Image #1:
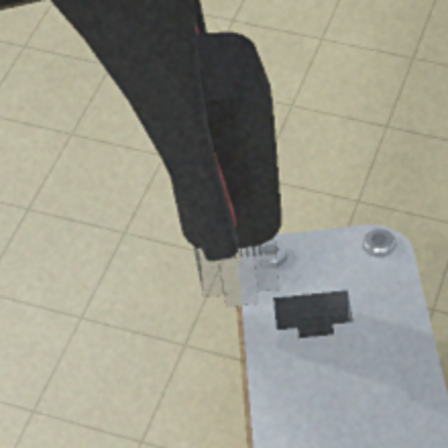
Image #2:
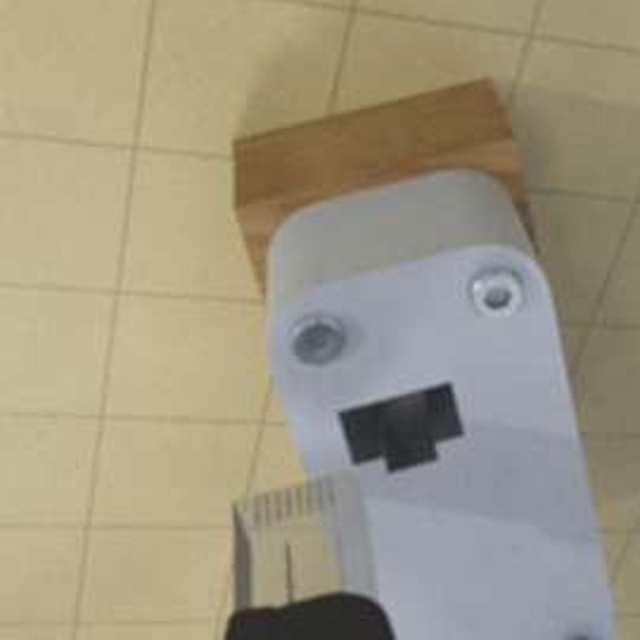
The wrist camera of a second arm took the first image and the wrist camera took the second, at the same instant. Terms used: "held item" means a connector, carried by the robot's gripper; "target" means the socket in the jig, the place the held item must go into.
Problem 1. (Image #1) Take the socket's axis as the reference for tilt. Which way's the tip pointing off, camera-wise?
Away from the camera.

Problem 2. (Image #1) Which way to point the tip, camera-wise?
Toward the camera.

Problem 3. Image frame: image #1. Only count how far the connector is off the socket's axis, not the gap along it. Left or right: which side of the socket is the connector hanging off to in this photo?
left

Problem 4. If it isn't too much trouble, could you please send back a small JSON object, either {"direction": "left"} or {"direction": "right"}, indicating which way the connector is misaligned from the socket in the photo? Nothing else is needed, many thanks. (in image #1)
{"direction": "left"}

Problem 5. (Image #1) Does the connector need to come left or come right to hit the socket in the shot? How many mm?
Right, 11 mm
